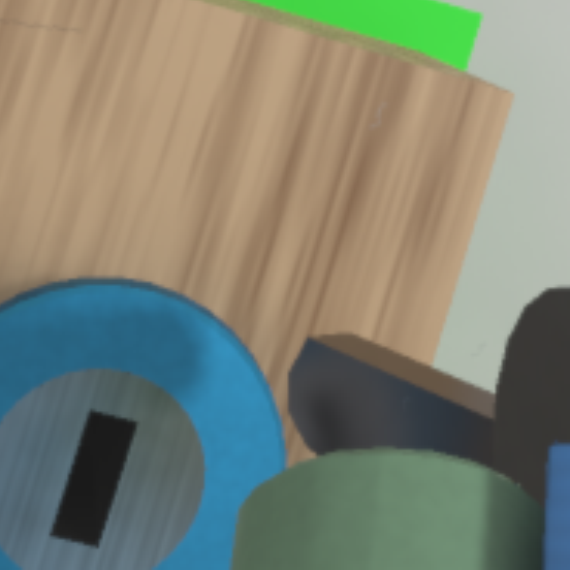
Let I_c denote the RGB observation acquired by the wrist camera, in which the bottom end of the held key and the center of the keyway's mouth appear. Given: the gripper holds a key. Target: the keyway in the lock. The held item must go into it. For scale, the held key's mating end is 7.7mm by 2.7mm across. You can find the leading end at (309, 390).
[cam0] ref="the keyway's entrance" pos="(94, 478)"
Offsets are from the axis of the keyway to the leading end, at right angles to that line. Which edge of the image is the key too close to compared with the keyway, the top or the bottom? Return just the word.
top

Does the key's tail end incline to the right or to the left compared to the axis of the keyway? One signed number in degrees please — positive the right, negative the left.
16

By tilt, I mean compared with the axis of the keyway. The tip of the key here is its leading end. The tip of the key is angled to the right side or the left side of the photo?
It is angled to the left side.

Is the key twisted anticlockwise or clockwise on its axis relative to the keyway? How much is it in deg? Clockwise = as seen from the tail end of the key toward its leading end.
Anticlockwise, 17°
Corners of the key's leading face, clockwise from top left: (288, 373), (331, 369), (330, 407), (288, 412)
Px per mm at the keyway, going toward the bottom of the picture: 16.1
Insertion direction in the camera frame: [-0.25, 0.02, 0.97]
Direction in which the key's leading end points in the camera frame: [-0.50, 0.01, 0.87]
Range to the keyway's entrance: 16.7 cm

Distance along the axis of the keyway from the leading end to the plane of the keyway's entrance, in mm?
Unclear when looking along the axis: probably 0 to 18 mm. A side view would help.
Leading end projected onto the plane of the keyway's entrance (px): (293, 360)
